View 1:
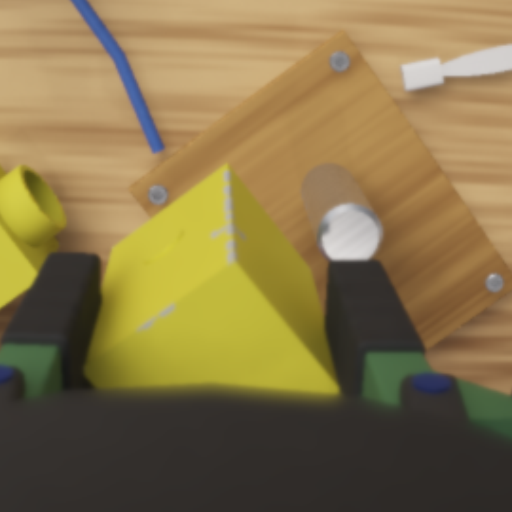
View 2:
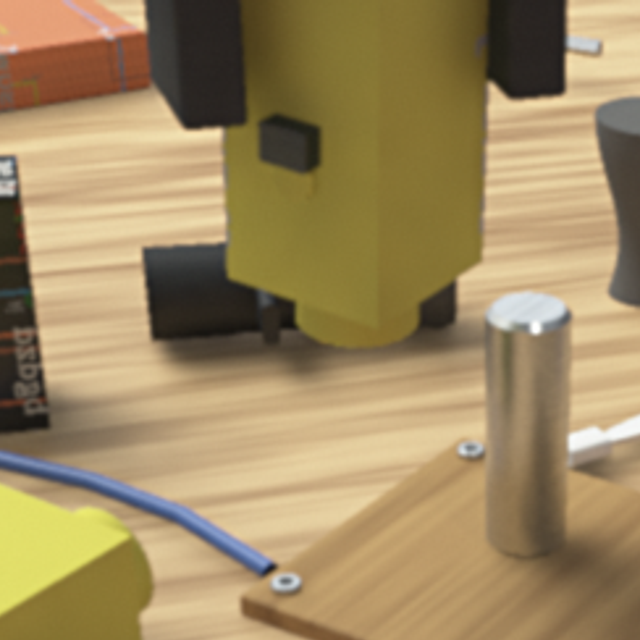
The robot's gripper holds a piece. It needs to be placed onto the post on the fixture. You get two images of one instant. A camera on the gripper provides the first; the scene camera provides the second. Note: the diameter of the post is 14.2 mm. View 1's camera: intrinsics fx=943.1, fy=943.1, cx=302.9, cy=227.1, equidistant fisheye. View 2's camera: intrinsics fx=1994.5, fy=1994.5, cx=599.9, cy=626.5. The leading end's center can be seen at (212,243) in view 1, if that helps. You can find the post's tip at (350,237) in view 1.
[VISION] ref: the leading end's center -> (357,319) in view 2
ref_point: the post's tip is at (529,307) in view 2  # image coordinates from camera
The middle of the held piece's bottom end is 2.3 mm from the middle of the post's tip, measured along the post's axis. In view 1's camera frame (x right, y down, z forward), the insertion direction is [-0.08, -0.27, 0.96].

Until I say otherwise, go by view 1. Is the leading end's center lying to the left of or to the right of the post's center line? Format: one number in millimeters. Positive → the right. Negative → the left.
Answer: -28.5

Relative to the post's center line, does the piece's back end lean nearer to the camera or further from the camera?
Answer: Further

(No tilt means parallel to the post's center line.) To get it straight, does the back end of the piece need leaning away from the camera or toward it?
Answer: Toward the camera

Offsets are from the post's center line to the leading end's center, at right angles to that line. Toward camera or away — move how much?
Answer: 5.8 mm away from the camera.

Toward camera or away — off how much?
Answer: 5.8 mm toward the camera.

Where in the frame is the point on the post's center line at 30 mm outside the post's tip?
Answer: (372,285)

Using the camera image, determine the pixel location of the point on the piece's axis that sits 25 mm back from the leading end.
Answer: (212,290)

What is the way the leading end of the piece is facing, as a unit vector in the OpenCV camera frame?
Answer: [-0.09, -0.33, 0.94]

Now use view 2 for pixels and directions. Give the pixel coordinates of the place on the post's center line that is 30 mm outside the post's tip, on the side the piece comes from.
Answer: (532,127)

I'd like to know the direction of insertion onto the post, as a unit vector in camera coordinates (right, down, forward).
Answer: [-0.03, 0.84, 0.55]

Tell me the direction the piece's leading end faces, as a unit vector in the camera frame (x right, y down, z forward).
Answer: [-0.07, 0.81, 0.58]

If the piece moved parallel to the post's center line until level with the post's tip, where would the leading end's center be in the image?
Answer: (358,333)

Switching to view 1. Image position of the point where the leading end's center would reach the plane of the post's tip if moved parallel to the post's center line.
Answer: (212,240)

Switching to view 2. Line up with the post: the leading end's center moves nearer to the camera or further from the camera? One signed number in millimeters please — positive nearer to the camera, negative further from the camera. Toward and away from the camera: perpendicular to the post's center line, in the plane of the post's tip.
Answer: -10.0

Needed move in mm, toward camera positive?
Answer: -10.0 mm
